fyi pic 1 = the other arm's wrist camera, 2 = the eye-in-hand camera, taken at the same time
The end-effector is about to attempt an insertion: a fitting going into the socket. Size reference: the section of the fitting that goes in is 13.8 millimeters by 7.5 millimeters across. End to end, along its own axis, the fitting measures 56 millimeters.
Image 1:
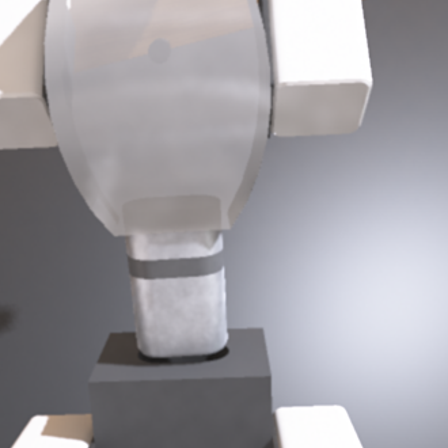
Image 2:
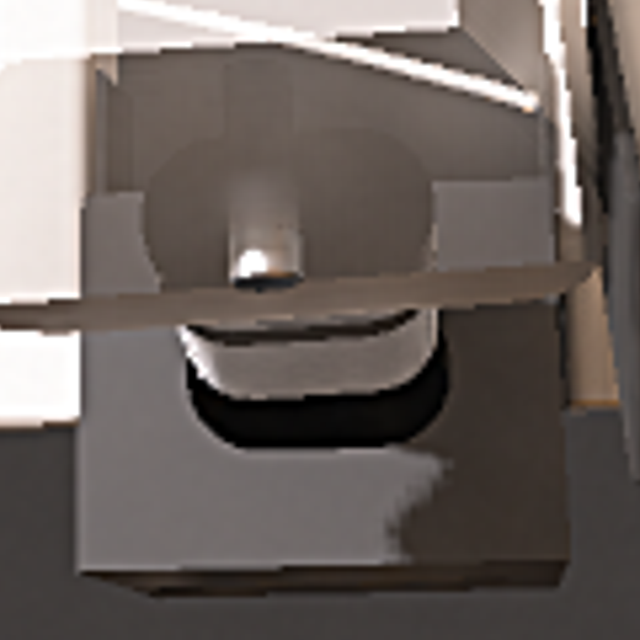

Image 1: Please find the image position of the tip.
(182, 344)
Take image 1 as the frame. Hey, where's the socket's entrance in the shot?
(183, 352)
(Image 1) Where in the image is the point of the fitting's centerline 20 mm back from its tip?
(172, 219)
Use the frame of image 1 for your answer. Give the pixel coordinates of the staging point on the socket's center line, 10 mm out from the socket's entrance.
(180, 291)
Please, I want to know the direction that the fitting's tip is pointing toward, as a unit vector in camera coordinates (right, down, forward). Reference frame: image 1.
[0.04, 0.91, 0.41]
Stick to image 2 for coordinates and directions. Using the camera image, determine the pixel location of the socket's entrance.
(318, 371)
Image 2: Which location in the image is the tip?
(313, 327)
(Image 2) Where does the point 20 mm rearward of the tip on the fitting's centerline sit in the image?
(290, 224)
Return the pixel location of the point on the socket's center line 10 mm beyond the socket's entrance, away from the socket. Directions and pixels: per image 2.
(306, 347)
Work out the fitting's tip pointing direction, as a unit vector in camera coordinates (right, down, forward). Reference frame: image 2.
[0.05, 0.47, 0.88]
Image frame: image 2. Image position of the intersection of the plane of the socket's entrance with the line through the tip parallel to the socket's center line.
(315, 332)
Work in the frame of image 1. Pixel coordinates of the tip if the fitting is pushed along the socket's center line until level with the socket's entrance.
(183, 357)
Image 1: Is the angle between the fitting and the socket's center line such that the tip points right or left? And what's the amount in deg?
1.2° right
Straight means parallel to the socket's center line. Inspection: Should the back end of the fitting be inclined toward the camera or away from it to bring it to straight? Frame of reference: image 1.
The back end should be inclined 6.0° away from the camera.
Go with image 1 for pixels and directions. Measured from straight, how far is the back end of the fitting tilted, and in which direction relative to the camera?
6.0°, toward the camera
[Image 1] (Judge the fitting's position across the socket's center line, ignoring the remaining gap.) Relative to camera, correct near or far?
Far
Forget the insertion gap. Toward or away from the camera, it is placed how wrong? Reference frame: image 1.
Too much toward the camera
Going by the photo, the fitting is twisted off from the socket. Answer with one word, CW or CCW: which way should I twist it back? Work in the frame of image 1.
CW
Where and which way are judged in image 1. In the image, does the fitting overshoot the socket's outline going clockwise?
No.
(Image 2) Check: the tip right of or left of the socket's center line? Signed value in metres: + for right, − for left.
0.000
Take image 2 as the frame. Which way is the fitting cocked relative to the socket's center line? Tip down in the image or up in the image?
Down
